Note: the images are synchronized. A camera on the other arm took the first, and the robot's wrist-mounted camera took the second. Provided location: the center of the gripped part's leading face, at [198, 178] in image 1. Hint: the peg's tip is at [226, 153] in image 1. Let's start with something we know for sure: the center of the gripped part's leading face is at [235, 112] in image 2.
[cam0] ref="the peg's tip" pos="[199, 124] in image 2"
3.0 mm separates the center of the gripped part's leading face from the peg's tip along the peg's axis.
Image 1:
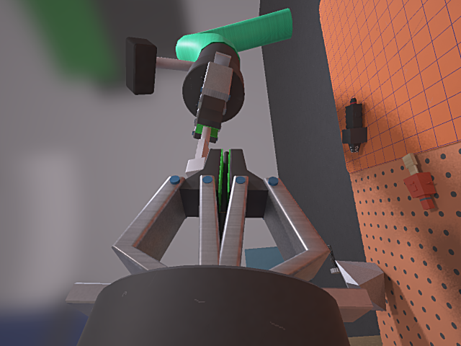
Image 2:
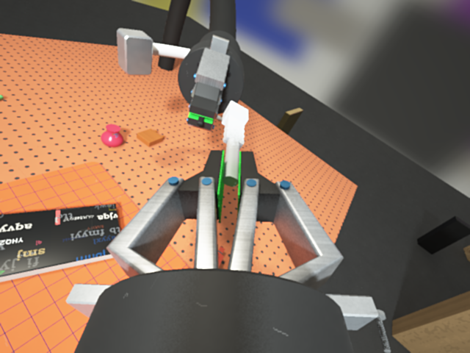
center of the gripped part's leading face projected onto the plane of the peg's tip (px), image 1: [197, 181]
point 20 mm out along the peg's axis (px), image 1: [227, 136]
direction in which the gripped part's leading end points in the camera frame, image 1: [-0.02, 0.68, -0.73]
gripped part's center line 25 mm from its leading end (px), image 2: [234, 129]
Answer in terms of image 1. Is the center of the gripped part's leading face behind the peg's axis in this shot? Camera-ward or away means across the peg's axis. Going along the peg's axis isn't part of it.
yes
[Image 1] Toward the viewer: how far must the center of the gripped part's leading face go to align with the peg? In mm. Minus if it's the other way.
28.2
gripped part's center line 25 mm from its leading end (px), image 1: [201, 156]
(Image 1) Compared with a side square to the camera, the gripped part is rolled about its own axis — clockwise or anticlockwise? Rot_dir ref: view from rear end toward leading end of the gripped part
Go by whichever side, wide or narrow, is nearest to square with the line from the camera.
clockwise
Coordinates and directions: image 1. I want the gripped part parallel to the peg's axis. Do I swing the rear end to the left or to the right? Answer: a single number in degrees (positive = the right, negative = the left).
0
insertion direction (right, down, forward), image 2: [0.04, -0.68, 0.73]
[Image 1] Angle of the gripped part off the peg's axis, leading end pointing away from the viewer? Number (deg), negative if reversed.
0
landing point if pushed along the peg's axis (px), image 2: [235, 110]
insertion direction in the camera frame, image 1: [-0.02, 0.68, -0.73]
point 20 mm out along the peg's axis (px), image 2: [195, 137]
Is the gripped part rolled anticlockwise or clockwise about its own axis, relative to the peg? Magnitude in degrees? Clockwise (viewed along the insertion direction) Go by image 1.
13 deg clockwise
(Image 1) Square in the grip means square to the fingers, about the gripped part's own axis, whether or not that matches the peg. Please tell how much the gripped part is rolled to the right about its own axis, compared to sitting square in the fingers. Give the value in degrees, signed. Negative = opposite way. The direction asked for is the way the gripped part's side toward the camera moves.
-29
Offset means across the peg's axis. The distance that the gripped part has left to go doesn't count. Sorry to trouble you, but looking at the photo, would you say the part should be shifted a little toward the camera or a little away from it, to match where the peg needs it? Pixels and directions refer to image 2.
away
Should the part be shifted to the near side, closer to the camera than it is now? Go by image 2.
No
